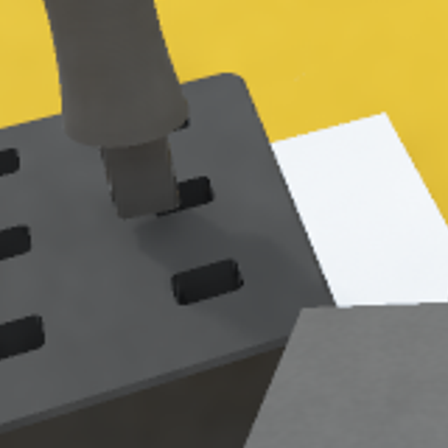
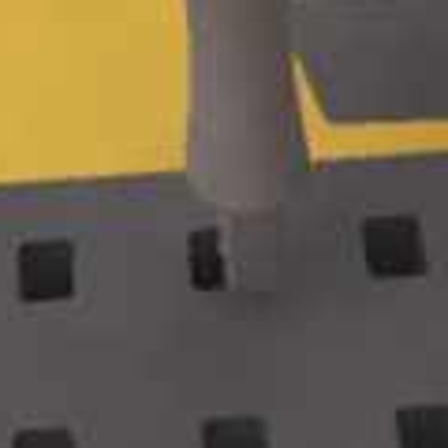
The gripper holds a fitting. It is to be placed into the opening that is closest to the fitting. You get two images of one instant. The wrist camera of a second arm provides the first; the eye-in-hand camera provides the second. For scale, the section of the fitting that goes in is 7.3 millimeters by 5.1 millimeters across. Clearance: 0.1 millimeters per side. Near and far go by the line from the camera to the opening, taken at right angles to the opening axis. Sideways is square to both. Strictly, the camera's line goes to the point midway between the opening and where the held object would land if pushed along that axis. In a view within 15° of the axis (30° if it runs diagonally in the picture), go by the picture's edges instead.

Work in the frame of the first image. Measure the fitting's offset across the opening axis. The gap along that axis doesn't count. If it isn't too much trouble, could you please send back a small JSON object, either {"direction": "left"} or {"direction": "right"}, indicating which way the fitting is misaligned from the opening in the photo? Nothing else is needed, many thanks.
{"direction": "left"}
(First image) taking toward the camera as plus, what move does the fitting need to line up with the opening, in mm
-2.8 mm
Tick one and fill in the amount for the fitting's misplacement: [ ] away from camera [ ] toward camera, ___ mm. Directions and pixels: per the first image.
Toward camera, 2.8 mm
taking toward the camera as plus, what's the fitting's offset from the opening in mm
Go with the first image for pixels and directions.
+2.8 mm
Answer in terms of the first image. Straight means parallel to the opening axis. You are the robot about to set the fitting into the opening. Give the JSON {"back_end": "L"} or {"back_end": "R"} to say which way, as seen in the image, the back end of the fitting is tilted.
{"back_end": "R"}
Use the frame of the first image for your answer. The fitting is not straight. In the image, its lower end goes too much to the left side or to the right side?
left
